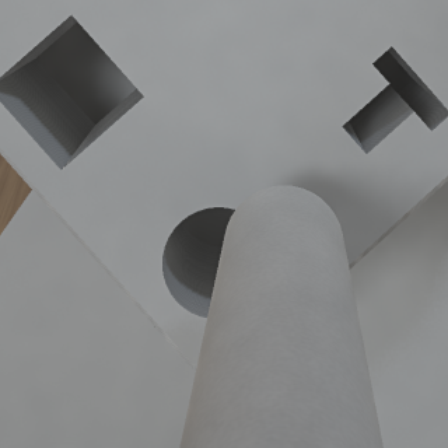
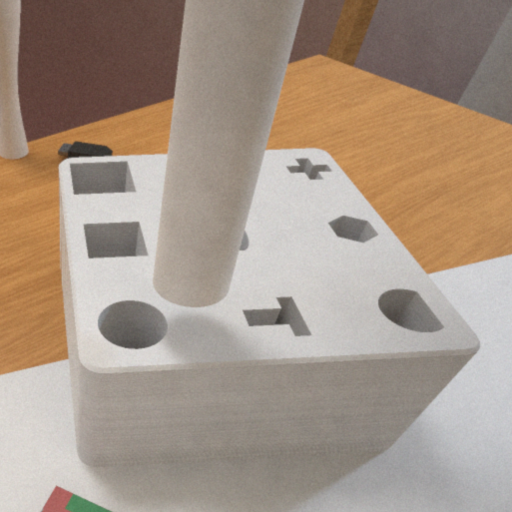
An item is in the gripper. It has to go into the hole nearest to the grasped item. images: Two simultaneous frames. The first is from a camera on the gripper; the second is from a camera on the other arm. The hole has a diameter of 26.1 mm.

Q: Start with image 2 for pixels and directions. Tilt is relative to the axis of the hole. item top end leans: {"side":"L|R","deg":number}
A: {"side":"L","deg":2}
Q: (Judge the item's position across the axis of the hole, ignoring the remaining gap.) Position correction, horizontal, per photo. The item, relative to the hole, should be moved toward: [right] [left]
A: Left
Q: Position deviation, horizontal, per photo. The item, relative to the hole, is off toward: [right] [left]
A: Right
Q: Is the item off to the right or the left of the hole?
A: It's off to the right.
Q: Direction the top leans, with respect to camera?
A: Away from the camera.
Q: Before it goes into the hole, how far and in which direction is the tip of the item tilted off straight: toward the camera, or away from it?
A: 2° toward the camera
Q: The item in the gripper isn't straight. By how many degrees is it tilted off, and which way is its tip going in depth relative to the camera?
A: 2°, tip toward the camera
